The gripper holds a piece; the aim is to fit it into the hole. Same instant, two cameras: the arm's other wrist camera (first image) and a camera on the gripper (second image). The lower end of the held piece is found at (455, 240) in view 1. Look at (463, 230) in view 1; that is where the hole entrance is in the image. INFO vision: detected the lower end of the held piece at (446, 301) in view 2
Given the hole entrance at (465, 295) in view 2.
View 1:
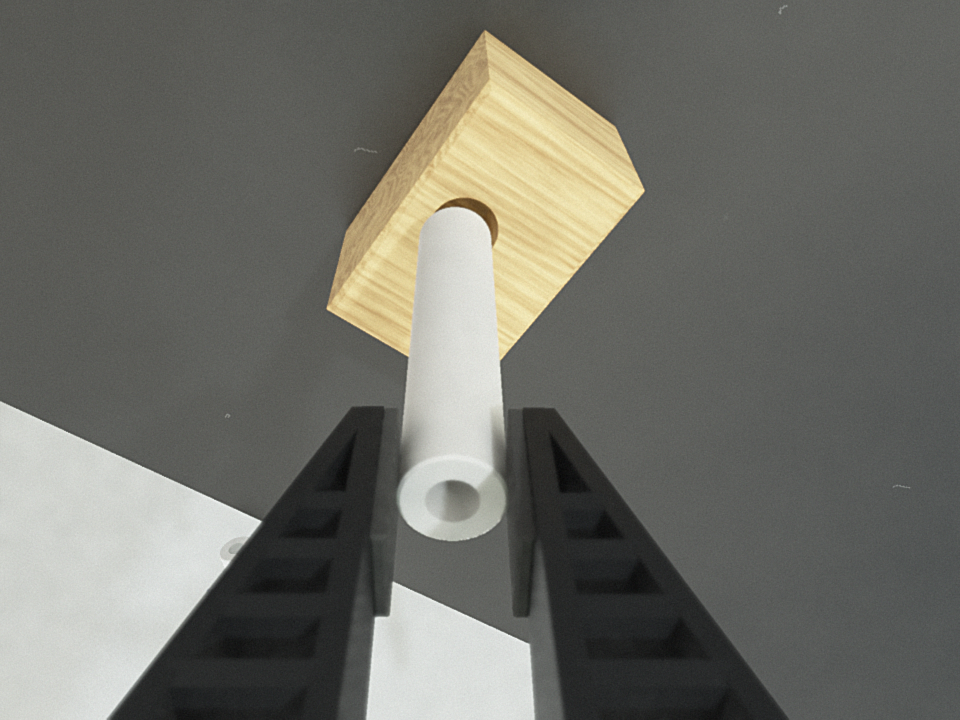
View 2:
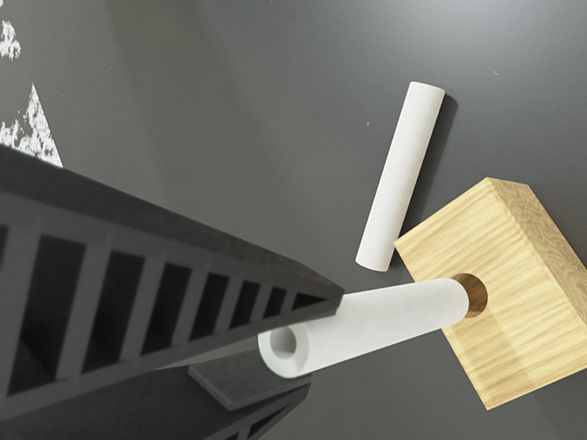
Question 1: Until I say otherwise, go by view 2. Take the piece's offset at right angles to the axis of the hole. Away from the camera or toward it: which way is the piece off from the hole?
away
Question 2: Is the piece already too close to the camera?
No
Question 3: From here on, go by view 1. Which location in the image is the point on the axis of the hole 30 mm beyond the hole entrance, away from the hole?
(464, 291)
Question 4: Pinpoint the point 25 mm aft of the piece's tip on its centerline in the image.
(454, 294)
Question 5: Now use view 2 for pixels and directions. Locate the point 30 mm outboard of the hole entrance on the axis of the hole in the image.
(427, 305)
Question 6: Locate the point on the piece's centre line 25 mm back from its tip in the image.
(411, 309)
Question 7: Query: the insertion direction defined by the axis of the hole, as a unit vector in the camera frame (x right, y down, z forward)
[0.64, 0.00, 0.77]
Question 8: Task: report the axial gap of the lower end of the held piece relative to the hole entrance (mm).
10.1
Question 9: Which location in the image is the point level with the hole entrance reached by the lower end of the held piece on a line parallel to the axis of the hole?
(458, 298)
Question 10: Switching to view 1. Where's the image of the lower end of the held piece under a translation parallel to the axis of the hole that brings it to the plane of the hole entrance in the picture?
(455, 222)
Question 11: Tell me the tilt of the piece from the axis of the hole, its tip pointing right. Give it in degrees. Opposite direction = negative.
0
